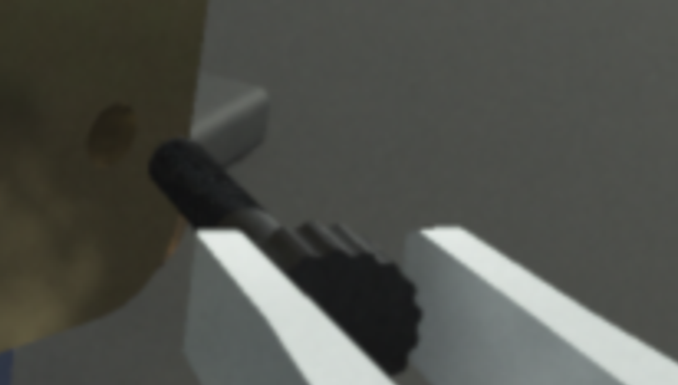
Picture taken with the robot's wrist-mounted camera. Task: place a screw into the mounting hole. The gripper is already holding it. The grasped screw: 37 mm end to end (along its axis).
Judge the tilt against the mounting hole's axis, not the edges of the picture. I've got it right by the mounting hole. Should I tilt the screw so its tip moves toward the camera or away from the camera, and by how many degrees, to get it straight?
Tip toward the camera, 28°
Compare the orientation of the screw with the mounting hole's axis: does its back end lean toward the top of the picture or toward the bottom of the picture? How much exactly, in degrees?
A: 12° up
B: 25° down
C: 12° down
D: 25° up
C
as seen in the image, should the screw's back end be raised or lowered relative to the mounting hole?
it should be raised.
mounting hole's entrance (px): (112,135)
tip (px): (176,163)
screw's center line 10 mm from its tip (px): (210,201)
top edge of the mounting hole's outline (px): (126,104)
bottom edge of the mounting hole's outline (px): (97,166)
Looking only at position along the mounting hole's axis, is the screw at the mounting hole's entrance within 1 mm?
no
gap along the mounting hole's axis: 9 mm
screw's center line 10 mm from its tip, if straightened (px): (258,198)
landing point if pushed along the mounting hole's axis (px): (111,135)
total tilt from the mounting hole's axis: 30°
